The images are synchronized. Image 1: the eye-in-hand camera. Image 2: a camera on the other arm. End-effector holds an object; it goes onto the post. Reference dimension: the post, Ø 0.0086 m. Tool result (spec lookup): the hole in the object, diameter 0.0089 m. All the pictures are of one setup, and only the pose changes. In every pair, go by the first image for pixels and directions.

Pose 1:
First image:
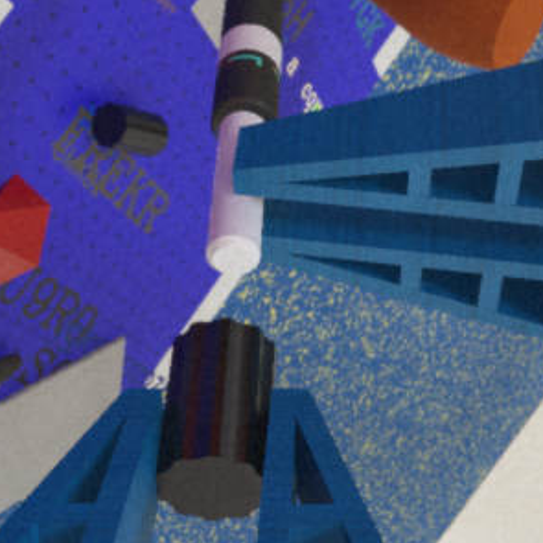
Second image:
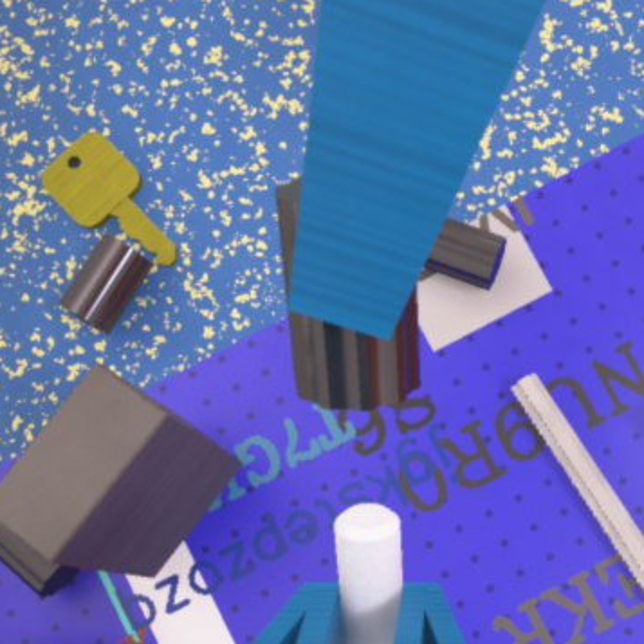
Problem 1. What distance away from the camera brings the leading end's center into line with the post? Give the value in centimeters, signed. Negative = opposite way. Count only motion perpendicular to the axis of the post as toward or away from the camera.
0.00
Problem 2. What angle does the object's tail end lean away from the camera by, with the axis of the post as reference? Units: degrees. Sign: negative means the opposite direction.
0
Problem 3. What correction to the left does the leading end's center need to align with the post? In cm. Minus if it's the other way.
0.00
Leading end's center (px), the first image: (224, 352)

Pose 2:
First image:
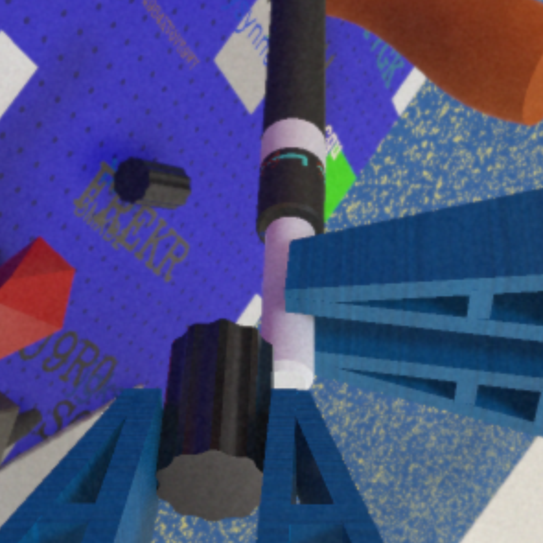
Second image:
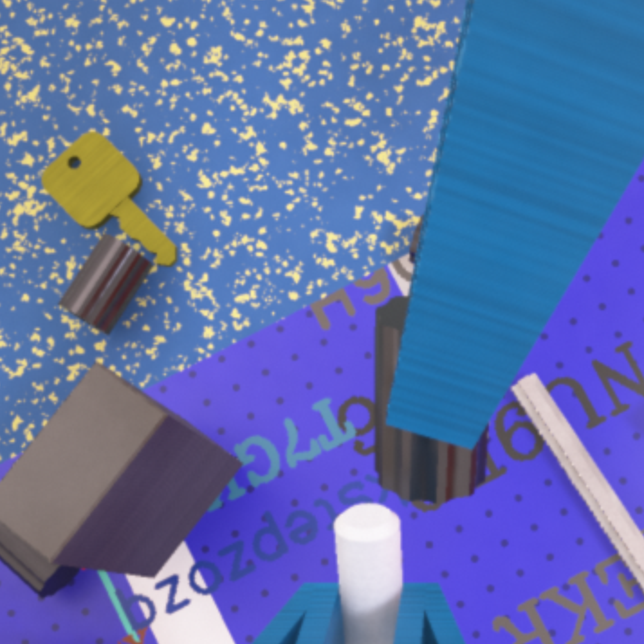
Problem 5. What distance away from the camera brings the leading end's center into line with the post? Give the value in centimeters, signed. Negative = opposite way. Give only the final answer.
+0.73
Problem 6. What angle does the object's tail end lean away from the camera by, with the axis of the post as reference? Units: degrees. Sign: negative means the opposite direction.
-3
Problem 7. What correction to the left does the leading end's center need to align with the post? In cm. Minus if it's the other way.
-0.95
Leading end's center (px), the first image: (222, 356)

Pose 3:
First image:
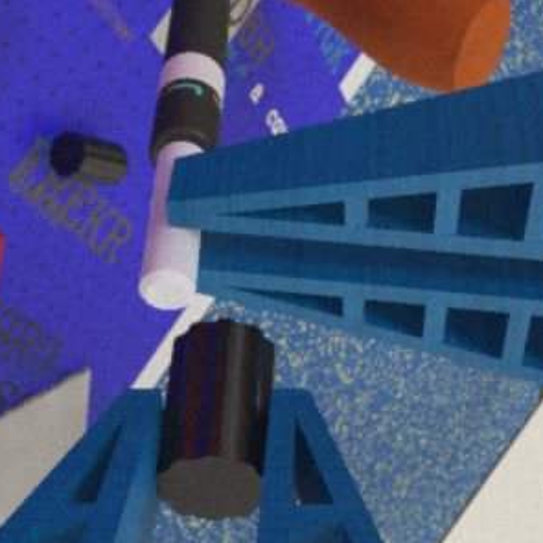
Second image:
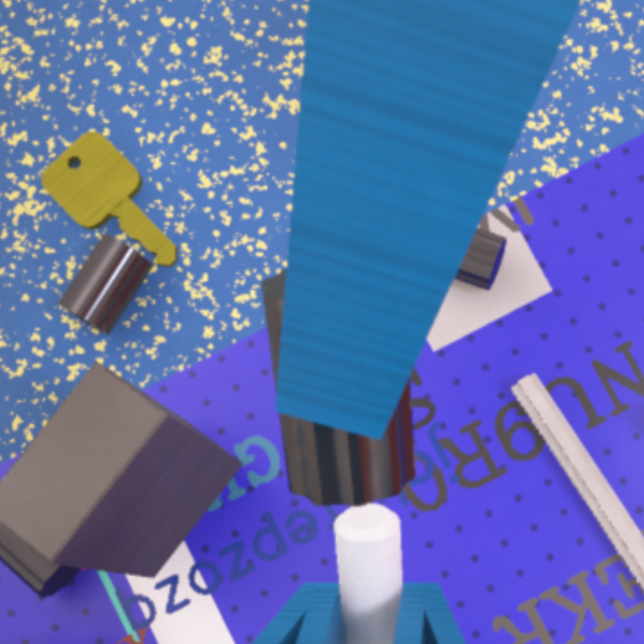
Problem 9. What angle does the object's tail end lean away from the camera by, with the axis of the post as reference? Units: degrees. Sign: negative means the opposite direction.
+1
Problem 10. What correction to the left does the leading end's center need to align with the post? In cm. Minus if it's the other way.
+0.94
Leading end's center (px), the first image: (224, 352)
